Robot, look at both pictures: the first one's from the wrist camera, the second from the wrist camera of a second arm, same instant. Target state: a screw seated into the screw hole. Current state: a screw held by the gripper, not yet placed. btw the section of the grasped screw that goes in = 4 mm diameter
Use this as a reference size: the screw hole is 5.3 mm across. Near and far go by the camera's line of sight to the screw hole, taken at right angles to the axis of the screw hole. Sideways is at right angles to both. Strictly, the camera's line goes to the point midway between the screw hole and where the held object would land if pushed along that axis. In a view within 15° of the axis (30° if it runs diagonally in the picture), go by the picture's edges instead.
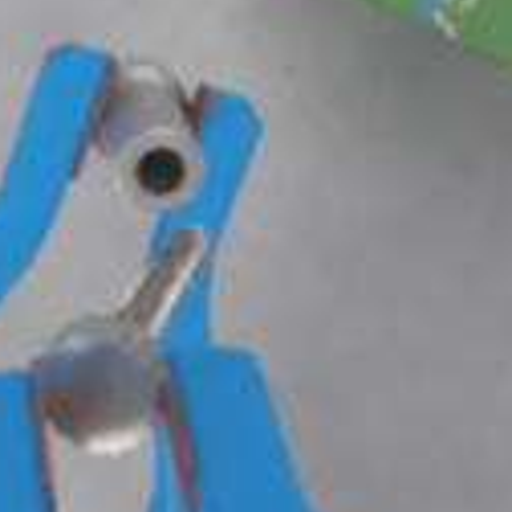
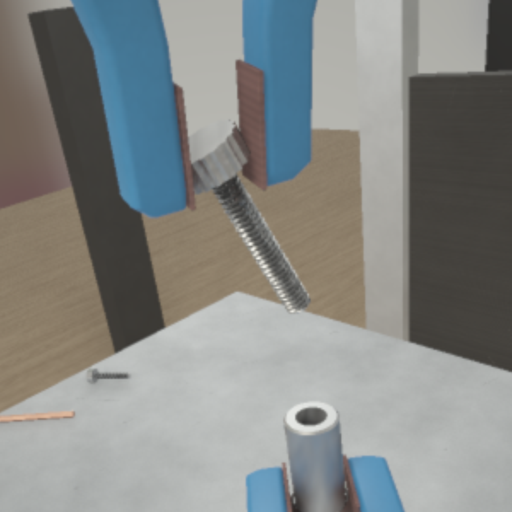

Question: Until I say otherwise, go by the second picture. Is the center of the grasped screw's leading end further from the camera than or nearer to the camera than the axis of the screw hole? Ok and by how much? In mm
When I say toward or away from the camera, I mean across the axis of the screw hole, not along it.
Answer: 0 mm

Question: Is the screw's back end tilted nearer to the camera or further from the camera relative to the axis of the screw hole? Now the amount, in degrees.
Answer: nearer, 12.1°

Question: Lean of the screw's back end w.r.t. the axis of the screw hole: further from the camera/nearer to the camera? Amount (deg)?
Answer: nearer, 12.1°

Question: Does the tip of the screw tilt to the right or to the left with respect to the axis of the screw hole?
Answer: right
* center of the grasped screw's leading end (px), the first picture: (191, 244)
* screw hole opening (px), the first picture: (160, 171)
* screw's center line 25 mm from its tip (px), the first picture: (105, 376)
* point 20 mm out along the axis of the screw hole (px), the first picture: (190, 244)
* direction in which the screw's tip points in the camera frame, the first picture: [0.40, -0.34, 0.85]
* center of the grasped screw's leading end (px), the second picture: (298, 305)
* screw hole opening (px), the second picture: (311, 416)
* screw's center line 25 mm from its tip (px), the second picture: (212, 163)
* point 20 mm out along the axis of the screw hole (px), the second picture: (298, 305)
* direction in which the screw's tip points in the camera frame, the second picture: [0.48, 0.65, 0.58]
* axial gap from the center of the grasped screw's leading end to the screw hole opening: 20 mm
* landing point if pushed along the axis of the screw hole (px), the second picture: (311, 416)
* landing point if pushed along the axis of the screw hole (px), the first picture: (161, 171)

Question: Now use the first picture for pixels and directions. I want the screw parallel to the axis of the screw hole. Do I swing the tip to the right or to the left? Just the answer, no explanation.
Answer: left
